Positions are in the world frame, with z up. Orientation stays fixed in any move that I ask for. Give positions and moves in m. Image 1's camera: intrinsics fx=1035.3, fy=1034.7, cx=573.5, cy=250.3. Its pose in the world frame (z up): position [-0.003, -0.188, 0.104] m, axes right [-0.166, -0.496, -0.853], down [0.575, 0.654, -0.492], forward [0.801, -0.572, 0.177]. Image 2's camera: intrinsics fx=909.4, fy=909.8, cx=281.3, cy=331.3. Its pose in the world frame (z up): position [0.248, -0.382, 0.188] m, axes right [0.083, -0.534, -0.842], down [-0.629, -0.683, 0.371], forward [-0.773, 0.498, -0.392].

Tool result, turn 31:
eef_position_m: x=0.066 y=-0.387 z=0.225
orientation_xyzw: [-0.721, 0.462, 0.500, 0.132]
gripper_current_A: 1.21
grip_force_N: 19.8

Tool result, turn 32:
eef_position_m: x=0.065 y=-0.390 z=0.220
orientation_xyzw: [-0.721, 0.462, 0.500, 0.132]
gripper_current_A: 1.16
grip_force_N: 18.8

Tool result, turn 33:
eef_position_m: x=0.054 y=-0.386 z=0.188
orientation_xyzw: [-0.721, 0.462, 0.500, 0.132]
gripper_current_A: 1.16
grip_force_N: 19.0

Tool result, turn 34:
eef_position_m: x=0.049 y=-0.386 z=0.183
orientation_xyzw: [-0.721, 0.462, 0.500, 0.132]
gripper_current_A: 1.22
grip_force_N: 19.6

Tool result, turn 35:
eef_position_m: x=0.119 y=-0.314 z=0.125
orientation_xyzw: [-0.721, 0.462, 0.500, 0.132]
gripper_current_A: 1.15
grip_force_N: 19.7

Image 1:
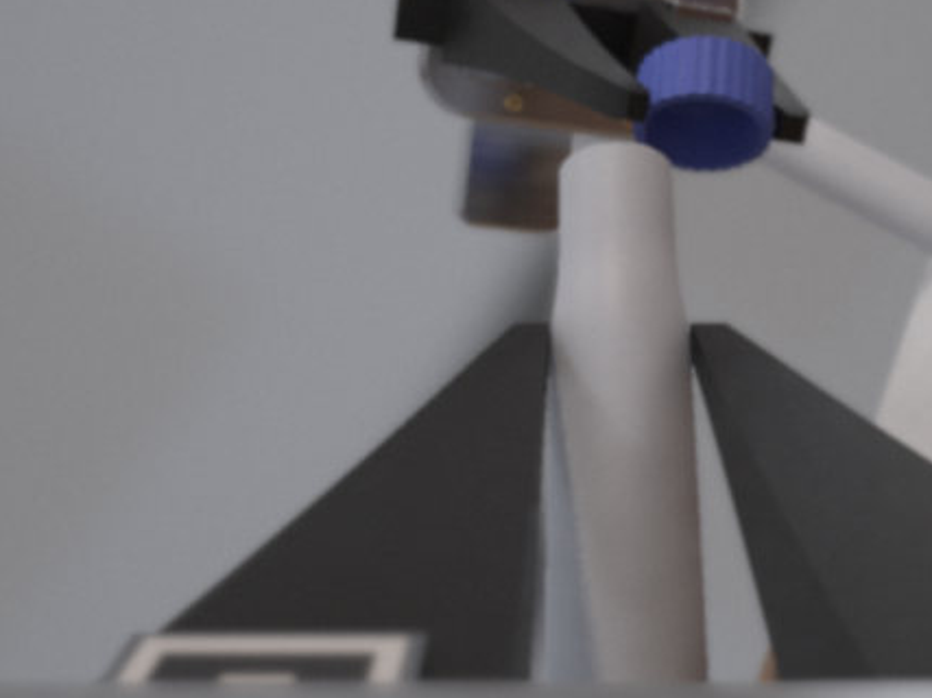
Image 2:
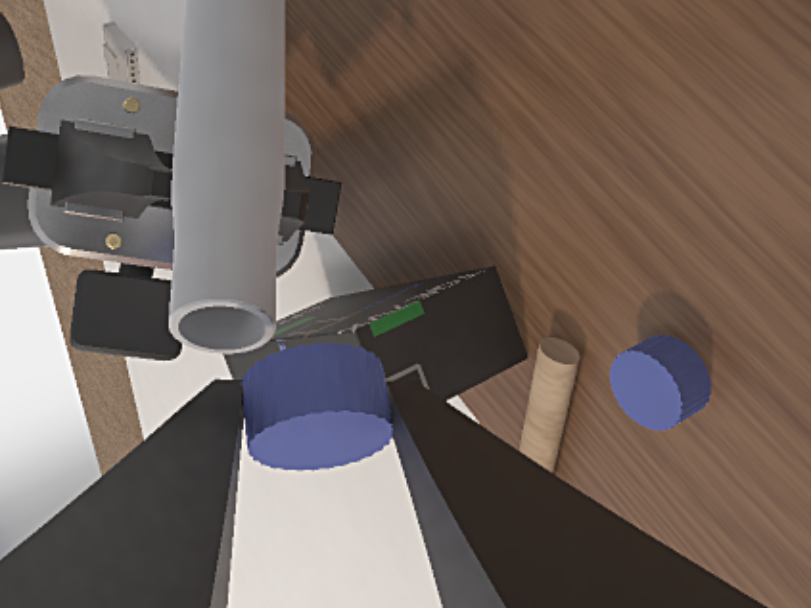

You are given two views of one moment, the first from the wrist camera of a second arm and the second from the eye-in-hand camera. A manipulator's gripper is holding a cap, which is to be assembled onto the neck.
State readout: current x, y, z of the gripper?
x=0.119 y=-0.314 z=0.125
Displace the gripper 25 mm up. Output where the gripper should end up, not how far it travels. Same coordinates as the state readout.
x=0.119 y=-0.314 z=0.150
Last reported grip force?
19.7 N
